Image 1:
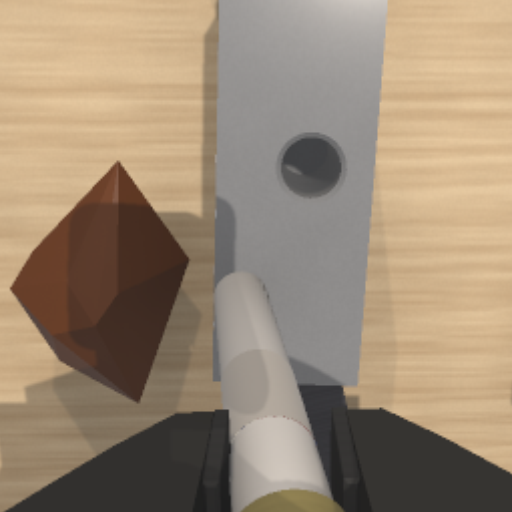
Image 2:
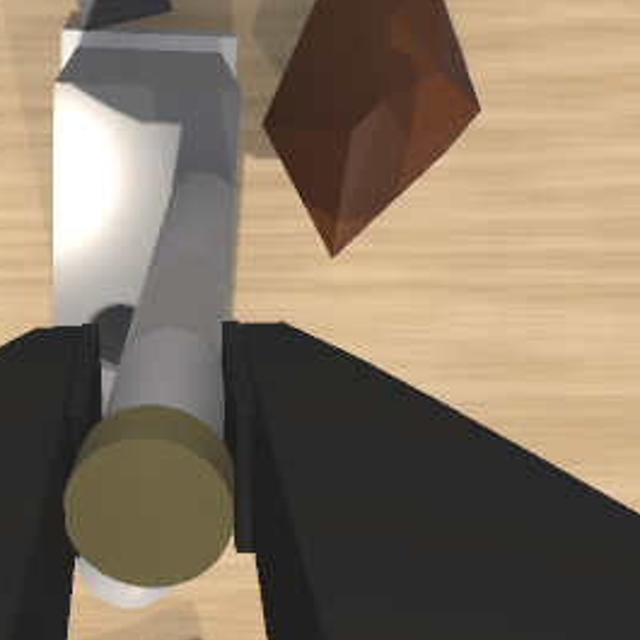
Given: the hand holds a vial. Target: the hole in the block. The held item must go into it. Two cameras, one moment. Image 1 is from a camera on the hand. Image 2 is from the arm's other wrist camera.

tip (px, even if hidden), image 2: [202, 201]
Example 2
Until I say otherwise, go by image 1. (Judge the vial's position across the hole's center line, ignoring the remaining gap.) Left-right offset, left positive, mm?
14.1 mm
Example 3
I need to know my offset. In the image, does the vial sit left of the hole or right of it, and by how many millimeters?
Left of it, 14.1 mm
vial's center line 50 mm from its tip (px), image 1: [260, 396]
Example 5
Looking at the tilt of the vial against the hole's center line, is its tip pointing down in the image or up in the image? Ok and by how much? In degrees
up, 1°
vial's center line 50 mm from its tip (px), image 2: [183, 310]
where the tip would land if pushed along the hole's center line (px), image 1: [240, 295]
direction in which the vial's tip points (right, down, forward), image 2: [0.08, -0.28, 0.96]
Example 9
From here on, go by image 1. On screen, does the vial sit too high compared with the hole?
No
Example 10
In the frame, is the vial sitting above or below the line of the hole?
Below
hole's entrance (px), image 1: [311, 168]
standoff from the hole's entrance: 0.6 mm
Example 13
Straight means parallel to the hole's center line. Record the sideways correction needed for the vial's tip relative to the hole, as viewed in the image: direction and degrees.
Right, 5°
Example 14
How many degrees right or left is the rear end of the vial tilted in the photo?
5° right.
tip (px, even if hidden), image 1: [240, 296]
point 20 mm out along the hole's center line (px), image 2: [117, 390]
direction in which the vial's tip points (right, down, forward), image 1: [-0.11, -0.32, 0.94]
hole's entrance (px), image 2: [121, 337]
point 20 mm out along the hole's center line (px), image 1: [316, 181]
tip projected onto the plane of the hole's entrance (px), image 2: [202, 200]
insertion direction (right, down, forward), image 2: [-0.02, -0.30, 0.95]
